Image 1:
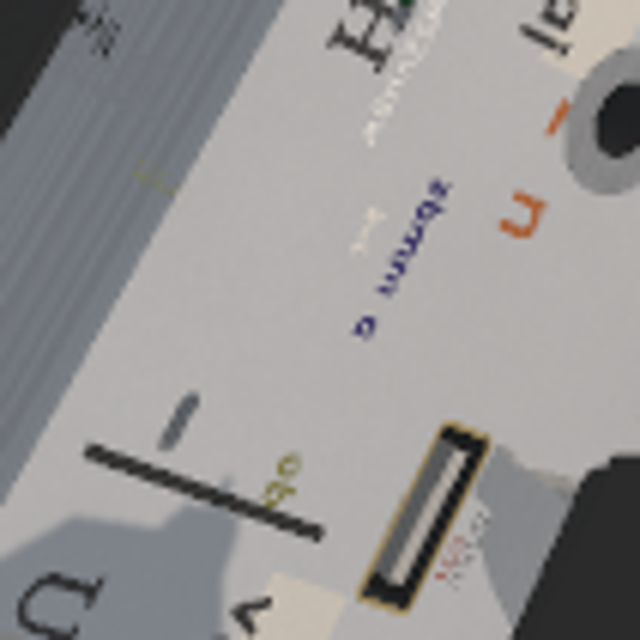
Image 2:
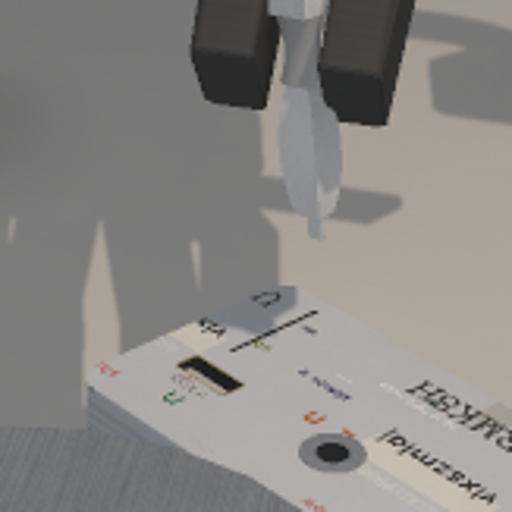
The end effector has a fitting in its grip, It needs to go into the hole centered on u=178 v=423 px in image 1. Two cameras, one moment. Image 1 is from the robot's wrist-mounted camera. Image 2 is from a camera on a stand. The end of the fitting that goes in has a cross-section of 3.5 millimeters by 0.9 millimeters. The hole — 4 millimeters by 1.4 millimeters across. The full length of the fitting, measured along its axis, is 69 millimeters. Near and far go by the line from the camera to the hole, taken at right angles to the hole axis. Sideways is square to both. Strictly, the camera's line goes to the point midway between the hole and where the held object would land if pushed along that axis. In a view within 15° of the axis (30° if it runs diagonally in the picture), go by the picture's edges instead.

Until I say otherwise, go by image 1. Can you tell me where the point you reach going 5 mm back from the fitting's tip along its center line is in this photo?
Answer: (525, 509)

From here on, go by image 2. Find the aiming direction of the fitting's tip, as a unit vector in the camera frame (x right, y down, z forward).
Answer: [0.04, 0.90, 0.43]

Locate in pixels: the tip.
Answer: (317, 238)

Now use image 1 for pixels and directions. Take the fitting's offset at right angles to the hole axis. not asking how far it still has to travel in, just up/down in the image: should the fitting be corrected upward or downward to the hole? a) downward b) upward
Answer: a

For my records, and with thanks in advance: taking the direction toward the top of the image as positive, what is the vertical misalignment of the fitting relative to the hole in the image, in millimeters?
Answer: +7 mm

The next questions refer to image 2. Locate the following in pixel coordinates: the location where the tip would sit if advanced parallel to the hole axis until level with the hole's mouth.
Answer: (309, 355)

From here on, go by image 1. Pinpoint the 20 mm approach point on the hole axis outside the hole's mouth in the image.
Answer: (332, 523)

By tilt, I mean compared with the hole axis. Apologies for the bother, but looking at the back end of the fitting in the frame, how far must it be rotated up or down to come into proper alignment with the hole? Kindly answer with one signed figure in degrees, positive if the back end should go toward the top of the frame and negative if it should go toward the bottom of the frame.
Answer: +11°

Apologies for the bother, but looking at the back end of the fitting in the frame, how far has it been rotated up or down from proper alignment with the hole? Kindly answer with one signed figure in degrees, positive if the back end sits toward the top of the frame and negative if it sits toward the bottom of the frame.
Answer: -11°

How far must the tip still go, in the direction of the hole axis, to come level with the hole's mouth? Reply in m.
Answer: 0.024 m

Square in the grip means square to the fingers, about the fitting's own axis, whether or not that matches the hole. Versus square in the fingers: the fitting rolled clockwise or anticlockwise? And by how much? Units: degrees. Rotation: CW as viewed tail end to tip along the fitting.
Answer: Can't tell exactly from this view: probably between 45° clockwise and 10° clockwise. I'd look again from closer, or from another side.

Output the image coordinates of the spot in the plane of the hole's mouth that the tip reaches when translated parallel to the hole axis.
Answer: (295, 355)

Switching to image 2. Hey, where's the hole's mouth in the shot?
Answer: (308, 329)

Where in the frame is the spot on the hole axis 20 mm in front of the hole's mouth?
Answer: (314, 234)

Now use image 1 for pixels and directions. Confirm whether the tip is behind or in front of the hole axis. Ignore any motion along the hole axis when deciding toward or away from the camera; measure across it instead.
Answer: behind

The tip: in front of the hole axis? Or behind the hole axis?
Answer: behind

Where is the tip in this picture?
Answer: (489, 469)

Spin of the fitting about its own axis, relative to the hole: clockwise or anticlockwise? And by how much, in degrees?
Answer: Hard to tell from this view: somewhere between 17° clockwise and 18° anticlockwise. A closer look or another angle would help.

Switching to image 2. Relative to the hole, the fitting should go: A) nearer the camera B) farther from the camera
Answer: B

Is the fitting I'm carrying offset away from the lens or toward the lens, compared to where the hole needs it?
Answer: It's offset toward the lens.

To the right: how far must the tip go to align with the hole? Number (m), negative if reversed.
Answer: -0.001
